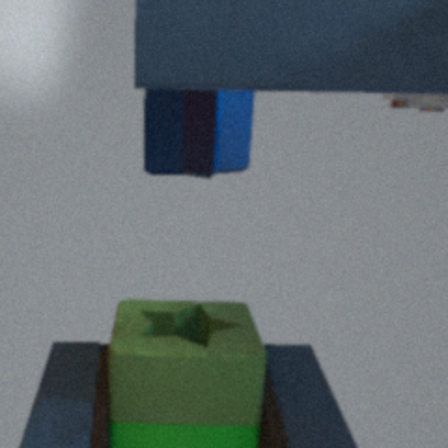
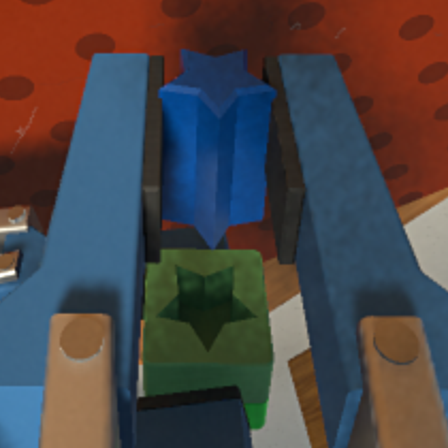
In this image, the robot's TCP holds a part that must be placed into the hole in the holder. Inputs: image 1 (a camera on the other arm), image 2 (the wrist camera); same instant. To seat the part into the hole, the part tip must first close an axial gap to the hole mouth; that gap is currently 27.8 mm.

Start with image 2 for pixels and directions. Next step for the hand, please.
It's lined up and straight, so slide it straight in.
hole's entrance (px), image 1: (185, 324)
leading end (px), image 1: (191, 171)
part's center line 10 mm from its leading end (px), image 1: (193, 109)
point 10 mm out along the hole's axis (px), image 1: (187, 272)
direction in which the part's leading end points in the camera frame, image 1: [-0.02, 0.94, 0.35]
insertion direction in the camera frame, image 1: [-0.02, 0.94, 0.35]
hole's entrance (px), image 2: (206, 301)
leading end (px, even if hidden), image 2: (210, 209)
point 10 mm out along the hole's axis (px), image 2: (207, 270)
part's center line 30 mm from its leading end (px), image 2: (216, 81)
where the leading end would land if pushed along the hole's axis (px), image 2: (206, 301)
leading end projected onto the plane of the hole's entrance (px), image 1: (185, 324)
